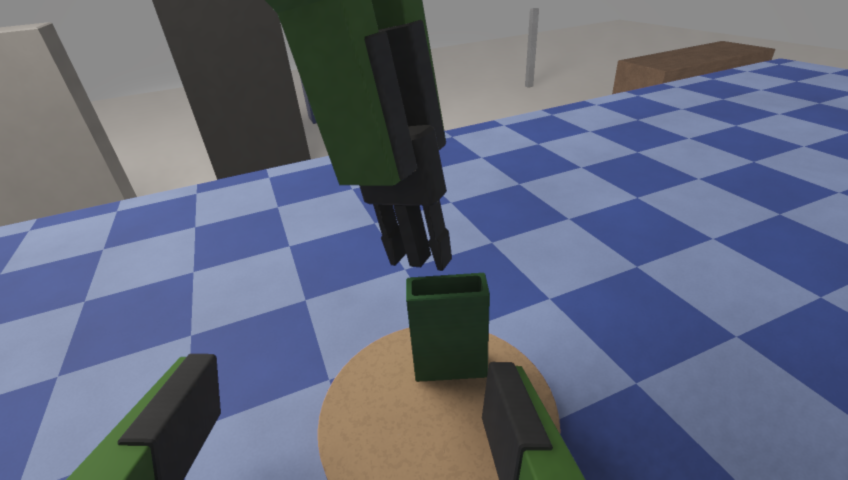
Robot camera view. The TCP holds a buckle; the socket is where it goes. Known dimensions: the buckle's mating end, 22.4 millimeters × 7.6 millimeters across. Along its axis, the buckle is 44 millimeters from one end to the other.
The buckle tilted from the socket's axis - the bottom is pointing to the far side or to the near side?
Near side

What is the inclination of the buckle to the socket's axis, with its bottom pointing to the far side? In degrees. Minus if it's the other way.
-5

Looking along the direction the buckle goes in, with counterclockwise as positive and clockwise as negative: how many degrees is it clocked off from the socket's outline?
-28°

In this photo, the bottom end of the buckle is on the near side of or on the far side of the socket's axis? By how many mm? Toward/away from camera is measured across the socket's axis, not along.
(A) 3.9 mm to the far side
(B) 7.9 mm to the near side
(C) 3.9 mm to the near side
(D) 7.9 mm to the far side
D

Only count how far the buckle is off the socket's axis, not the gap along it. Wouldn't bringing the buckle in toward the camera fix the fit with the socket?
Yes

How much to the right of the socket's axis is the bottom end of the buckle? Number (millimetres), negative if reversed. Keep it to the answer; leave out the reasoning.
-8.0

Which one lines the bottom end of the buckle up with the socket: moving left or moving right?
Right

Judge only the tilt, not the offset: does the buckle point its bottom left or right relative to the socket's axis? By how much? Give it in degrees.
8° right

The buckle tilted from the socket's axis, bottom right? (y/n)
Yes

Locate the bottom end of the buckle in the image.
(420, 261)

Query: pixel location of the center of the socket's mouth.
(446, 285)

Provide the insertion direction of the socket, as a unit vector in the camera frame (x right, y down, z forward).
[0.07, 0.83, 0.56]

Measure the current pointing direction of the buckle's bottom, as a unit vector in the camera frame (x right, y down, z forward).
[0.21, 0.86, 0.47]

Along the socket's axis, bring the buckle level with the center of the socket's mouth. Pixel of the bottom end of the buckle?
(421, 271)

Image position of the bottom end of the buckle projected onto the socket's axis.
(446, 275)
